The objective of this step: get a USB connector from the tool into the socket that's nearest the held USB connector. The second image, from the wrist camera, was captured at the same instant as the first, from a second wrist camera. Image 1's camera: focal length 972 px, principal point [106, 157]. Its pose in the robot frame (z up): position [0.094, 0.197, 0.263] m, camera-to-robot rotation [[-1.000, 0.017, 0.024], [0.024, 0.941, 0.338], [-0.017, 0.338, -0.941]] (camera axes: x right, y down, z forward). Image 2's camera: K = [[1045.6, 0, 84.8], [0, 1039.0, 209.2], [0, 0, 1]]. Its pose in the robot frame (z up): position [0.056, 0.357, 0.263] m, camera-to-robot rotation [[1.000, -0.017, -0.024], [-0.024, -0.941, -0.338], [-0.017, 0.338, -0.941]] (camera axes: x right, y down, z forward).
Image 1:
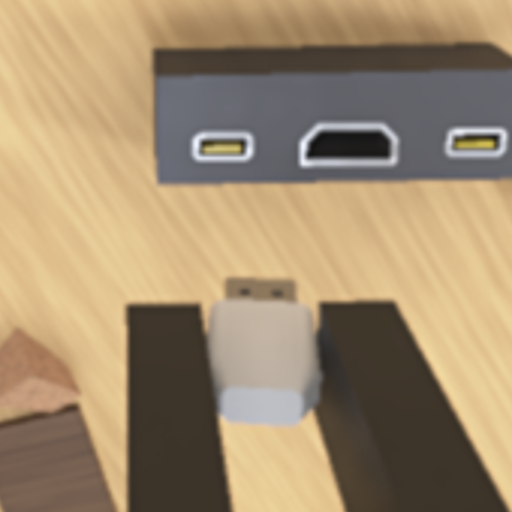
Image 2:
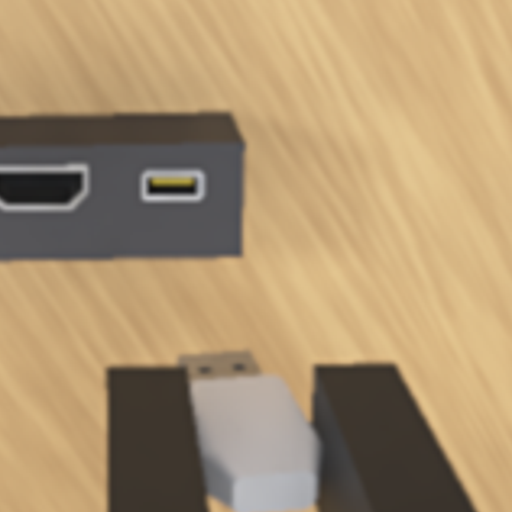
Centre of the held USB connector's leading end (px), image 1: [260, 289]
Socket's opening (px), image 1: [222, 146]
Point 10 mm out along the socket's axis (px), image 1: [226, 160]
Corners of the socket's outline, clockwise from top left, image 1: [198, 137], [247, 136], [247, 155], [197, 156]
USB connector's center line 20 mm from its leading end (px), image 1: [260, 349]
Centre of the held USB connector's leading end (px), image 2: [213, 364]
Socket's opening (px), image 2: [172, 185]
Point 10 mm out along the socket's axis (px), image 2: [175, 199]
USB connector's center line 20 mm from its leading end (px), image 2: [244, 430]
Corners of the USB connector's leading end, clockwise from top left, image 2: [177, 354], [250, 348], [249, 373], [176, 379]
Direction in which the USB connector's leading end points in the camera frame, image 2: [-0.11, -0.34, 0.94]
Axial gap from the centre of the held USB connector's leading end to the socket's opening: 82.7 mm
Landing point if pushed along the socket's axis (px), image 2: [179, 197]
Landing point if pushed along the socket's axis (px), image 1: [216, 136]
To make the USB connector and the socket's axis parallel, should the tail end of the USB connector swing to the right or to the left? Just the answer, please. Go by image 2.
Left
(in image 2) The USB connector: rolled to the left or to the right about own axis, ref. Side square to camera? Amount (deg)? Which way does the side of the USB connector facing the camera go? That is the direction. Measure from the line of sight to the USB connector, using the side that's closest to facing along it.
23.1° right
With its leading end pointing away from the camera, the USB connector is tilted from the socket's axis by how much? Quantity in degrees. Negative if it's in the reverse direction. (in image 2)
-1.6
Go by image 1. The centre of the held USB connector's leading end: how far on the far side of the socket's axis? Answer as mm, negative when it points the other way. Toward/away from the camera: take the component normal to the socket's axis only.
-3.2
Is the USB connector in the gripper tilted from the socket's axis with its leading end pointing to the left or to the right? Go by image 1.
Right
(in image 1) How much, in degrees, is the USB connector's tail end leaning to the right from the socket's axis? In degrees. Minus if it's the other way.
-6.8
